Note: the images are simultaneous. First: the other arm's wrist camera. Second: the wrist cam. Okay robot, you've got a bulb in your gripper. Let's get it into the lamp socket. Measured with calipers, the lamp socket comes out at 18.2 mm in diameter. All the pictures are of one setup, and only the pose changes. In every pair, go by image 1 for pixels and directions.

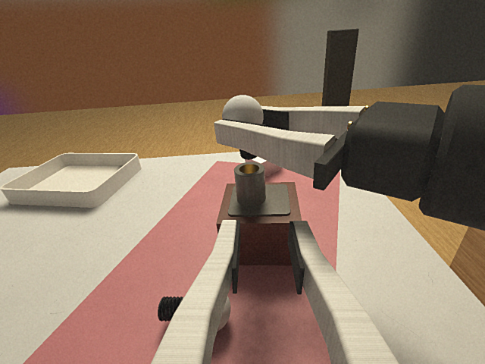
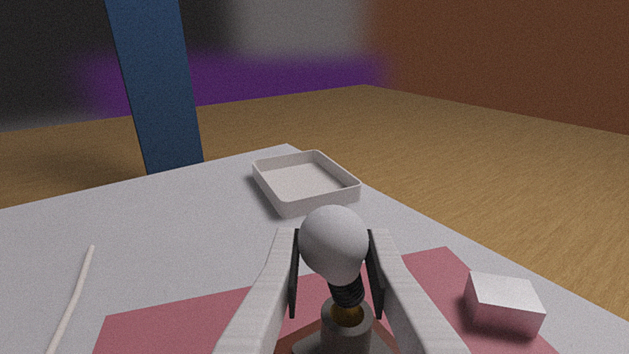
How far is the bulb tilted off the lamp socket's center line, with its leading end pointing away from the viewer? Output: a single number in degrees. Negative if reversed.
14

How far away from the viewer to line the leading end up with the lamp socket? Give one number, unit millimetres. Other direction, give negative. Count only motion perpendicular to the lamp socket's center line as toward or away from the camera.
1.1

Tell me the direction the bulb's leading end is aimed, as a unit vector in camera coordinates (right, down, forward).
[0.15, 0.71, 0.69]

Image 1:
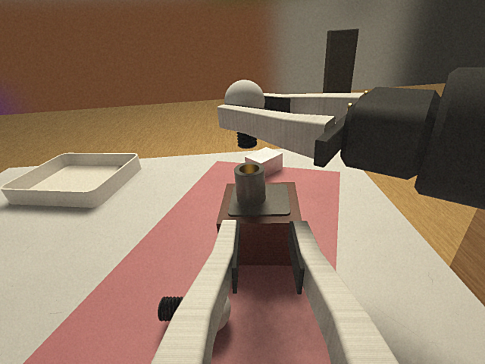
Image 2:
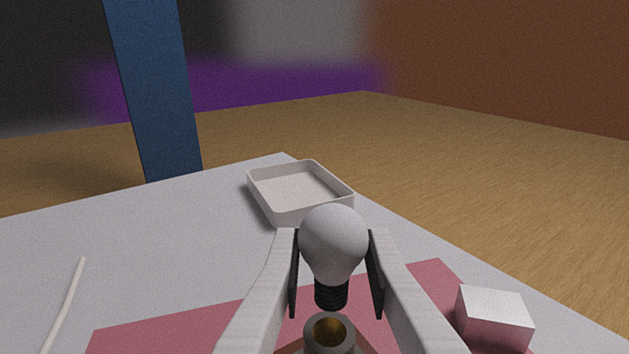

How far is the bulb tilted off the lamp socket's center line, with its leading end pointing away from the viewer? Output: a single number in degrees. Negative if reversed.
0

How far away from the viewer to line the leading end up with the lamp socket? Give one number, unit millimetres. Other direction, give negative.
-0.4

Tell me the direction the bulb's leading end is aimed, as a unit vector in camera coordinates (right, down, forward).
[0.06, 0.86, 0.50]
